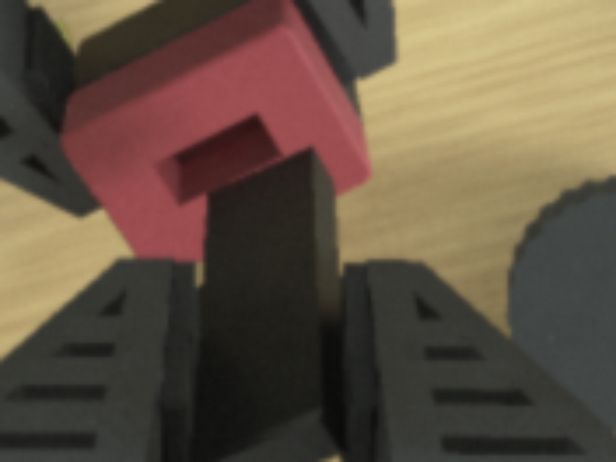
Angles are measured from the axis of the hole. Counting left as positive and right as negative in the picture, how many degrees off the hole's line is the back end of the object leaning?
2°

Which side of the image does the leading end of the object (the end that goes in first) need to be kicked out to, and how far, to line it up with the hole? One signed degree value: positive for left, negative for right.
2°

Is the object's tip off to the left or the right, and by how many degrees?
The right, 2°

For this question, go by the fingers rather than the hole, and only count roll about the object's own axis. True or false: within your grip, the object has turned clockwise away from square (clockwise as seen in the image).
False

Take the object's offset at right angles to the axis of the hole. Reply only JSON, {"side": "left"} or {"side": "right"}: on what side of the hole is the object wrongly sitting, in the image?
{"side": "right"}

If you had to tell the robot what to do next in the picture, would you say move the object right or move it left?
I'd say move it left.

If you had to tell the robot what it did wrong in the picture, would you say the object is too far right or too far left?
I'd say it's too far right.

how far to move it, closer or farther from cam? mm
farther, 3.1 mm
